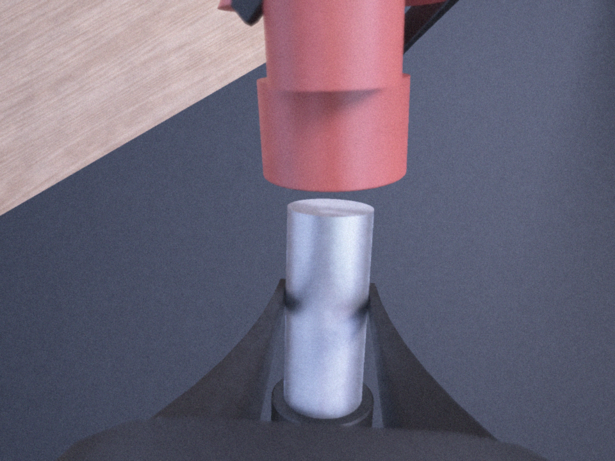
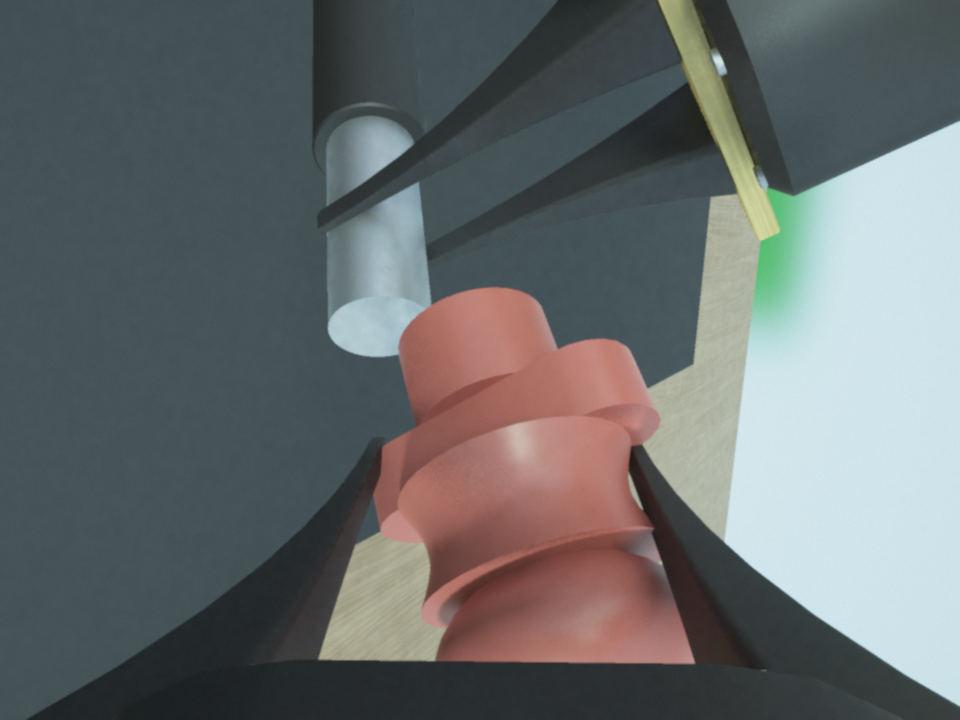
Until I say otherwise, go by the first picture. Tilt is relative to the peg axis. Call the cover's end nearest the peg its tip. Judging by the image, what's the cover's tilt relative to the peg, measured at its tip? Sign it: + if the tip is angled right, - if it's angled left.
3°

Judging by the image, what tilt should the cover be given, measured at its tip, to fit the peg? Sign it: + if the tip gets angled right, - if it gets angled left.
-3°

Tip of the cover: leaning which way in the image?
Right

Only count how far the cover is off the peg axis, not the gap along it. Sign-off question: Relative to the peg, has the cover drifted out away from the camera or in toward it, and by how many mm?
In toward the camera, 23.4 mm

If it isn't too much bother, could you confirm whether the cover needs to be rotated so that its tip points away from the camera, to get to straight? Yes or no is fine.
No

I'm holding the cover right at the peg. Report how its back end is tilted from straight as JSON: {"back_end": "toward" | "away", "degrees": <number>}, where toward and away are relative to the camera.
{"back_end": "toward", "degrees": 7}
